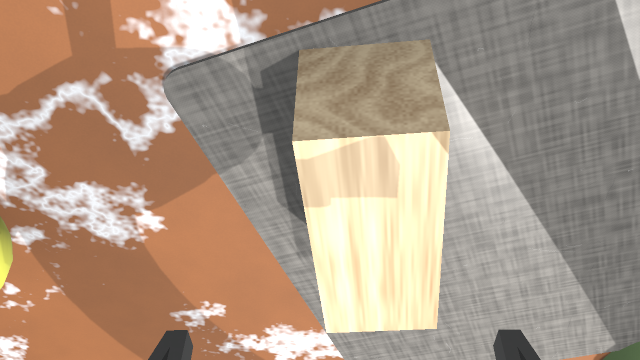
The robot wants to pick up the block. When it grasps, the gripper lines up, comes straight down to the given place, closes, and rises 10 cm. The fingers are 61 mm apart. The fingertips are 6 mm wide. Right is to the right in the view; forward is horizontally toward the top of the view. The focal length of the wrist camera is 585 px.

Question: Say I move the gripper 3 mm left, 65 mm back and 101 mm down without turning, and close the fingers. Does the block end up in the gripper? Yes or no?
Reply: No

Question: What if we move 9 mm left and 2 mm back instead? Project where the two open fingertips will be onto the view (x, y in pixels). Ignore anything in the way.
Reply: (149, 343) and (449, 342)
